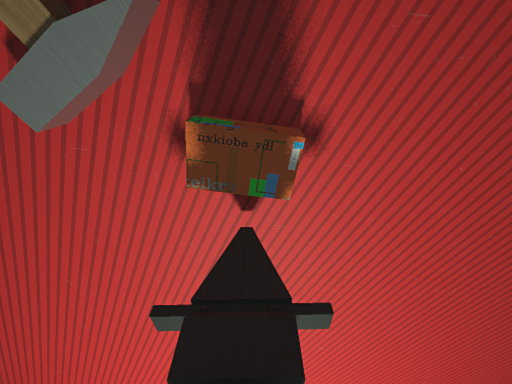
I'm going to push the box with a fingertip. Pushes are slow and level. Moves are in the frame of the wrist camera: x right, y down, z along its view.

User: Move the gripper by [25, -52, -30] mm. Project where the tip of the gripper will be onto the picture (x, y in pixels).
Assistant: [284, 155]

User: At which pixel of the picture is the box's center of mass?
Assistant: [243, 158]

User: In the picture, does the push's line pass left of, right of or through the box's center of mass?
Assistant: Right of it

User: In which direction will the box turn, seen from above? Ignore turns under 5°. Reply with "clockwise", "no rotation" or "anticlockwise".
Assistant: anticlockwise

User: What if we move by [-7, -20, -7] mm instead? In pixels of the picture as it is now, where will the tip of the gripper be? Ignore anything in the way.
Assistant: [236, 204]
